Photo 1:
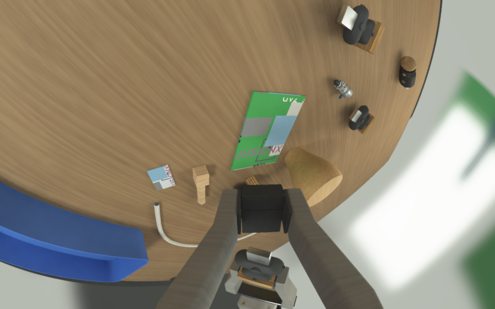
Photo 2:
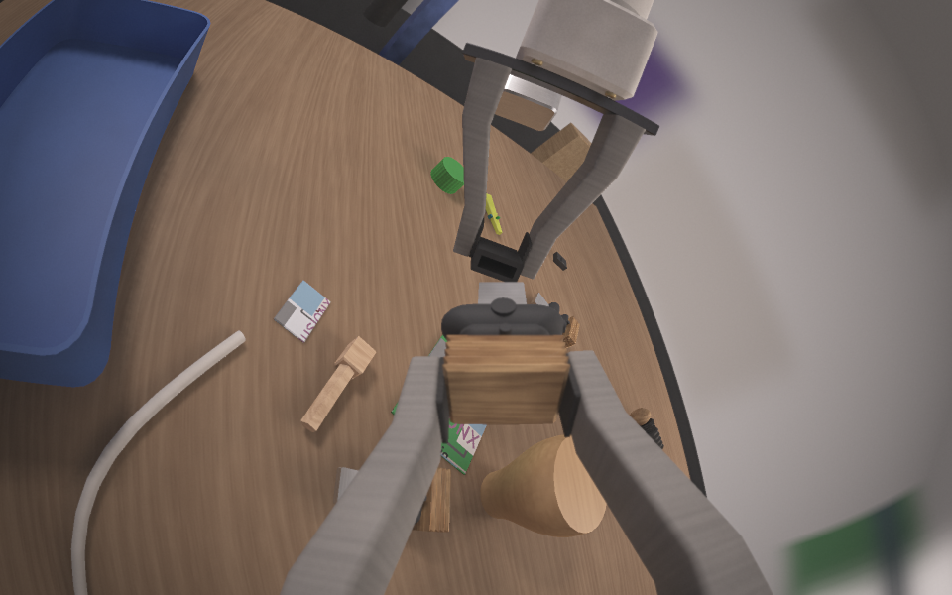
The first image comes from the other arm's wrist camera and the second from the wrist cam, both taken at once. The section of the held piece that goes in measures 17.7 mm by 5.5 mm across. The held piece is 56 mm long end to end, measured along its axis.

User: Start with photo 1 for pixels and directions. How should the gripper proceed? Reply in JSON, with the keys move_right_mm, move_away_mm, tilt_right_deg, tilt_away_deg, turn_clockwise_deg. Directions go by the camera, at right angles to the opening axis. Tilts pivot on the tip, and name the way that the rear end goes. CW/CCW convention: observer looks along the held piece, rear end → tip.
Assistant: {"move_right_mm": 0.0, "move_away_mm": 0.0, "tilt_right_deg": -2, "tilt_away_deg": -15, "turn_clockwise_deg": 22}
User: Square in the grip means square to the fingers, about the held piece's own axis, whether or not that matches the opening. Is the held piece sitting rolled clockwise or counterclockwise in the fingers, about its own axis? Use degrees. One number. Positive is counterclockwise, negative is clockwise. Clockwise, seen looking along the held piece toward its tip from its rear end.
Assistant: 0.2
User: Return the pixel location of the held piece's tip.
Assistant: (259, 252)
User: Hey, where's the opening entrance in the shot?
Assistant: (260, 226)
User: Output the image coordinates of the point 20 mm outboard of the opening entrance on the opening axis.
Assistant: (259, 245)
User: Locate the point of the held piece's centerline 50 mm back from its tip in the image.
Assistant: (259, 270)
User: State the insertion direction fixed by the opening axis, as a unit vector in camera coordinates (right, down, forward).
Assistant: [0.00, -0.92, -0.39]
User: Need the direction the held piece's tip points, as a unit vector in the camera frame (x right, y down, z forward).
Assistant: [-0.06, -0.79, -0.61]
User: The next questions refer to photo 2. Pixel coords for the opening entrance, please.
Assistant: (497, 267)
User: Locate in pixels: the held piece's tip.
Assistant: (501, 287)
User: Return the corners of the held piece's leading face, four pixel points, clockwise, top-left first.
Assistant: (480, 281), (522, 282), (521, 292), (480, 292)
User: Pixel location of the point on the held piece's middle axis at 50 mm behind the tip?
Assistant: (504, 384)
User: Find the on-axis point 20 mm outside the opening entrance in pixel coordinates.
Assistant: (499, 280)
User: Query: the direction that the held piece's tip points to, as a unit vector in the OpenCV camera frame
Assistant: [0.03, -0.60, 0.80]
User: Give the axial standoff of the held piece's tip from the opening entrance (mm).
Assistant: 28.0 mm
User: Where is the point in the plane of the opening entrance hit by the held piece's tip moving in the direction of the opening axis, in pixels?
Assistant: (497, 267)
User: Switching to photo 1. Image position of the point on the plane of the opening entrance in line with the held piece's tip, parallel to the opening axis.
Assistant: (260, 226)
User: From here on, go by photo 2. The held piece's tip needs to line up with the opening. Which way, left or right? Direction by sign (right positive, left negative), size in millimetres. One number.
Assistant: 0.0
